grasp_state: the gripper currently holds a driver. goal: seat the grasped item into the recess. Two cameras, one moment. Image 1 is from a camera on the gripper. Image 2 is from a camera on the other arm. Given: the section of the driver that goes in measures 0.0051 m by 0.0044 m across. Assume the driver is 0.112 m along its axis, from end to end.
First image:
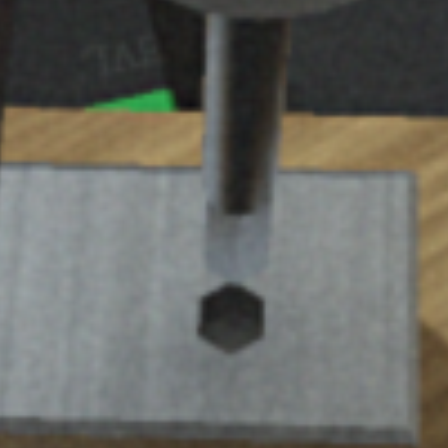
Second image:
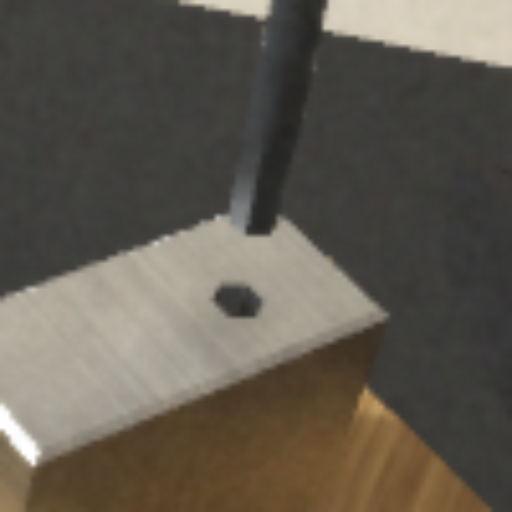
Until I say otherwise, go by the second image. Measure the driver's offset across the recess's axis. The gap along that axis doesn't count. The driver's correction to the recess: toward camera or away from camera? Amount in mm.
Toward camera, 1 mm.
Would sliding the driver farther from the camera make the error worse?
Yes
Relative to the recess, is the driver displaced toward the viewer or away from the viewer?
Away from the viewer
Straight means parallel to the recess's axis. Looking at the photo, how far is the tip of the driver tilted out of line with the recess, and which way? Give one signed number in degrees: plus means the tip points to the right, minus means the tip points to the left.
3°
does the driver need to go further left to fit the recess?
no
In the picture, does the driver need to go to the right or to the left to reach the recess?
It needs to go to the right.
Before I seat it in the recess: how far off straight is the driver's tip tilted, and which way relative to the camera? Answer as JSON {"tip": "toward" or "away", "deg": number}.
{"tip": "toward", "deg": 6}
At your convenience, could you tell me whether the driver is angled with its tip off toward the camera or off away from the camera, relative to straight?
Toward
